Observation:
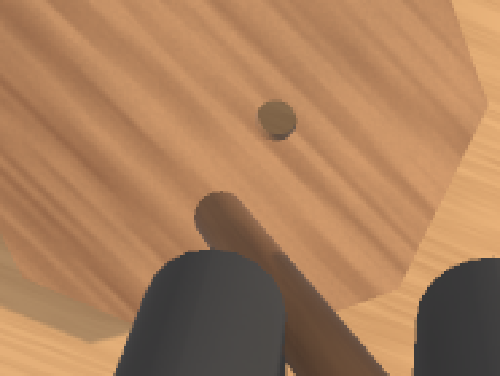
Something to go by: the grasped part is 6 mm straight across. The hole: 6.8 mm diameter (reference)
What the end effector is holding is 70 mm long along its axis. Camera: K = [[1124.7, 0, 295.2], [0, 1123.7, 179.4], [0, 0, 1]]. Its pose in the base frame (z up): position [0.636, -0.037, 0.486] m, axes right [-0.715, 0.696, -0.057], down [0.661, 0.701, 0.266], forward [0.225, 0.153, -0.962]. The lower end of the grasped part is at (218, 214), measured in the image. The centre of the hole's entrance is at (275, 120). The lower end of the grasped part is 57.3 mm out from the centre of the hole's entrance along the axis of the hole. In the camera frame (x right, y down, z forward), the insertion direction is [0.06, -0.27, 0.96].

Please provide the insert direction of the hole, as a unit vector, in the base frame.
[0.00, 0.00, -1.00]
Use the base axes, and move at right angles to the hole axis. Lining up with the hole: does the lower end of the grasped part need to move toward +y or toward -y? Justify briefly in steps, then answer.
Move to the right ≈ 2.5 mm, along [-0.72, 0.70, 0.00]
Move toward the bottom of the picture ≈ 1.5 mm, along [0.70, 0.72, 0.00]
y: 2.5 × 0.7 + 1.5 × 0.72 = 2.8 mm
Answer: +y
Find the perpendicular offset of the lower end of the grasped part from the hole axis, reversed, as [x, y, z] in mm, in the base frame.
[-0.7, 2.8, 0.0]
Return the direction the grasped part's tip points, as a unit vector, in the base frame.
[0.24, -0.25, -0.94]
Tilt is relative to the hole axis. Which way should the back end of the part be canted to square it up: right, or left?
It should be canted left.
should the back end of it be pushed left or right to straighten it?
left
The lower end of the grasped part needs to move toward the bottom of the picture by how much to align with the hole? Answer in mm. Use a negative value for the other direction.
1.5
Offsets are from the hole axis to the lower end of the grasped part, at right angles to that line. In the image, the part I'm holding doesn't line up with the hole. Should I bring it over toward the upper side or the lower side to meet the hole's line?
lower
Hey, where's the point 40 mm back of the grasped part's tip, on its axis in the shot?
(326, 357)
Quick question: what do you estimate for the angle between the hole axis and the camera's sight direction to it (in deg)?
13 degrees
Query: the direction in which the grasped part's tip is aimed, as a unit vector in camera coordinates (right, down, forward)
[-0.29, -0.27, 0.92]
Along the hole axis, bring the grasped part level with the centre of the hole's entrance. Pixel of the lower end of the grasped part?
(260, 111)
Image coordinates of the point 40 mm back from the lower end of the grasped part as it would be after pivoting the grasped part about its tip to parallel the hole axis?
(157, 359)
